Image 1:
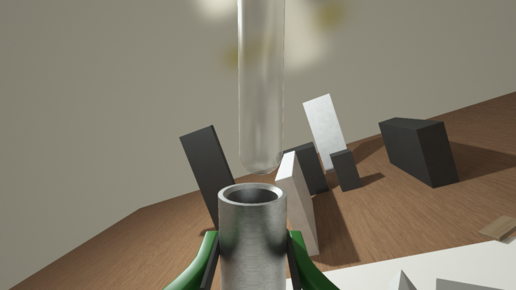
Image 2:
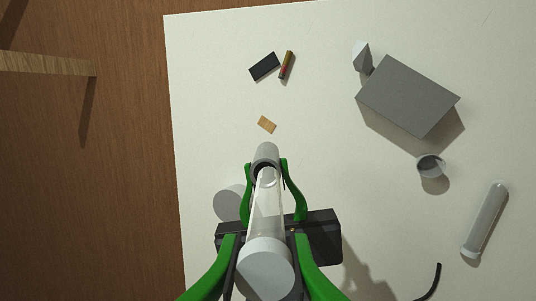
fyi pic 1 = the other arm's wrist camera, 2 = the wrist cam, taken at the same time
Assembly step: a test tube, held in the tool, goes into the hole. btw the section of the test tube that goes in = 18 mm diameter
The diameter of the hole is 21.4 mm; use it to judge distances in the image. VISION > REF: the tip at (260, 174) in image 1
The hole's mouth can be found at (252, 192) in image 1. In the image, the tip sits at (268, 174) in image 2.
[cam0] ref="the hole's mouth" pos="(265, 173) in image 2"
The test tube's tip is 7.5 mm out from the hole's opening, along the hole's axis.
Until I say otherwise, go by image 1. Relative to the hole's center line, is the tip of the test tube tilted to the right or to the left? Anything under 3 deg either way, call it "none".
none
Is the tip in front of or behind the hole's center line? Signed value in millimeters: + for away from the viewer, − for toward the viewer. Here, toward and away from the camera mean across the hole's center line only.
2
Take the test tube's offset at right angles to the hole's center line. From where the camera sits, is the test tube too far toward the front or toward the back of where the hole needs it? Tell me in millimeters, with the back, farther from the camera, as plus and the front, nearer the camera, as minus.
+2 mm
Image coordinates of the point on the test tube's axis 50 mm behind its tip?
(261, 49)
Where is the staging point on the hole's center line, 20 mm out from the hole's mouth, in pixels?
(252, 144)
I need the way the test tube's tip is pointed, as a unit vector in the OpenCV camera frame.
[0.00, 0.99, 0.13]
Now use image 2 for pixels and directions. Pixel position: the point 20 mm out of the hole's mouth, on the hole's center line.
(264, 181)
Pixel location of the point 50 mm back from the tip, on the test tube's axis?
(267, 198)
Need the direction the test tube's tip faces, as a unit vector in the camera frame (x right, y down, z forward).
[0.01, -0.22, 0.98]
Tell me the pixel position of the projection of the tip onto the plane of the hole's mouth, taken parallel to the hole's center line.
(268, 171)
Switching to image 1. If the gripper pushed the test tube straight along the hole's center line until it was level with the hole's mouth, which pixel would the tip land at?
(260, 191)
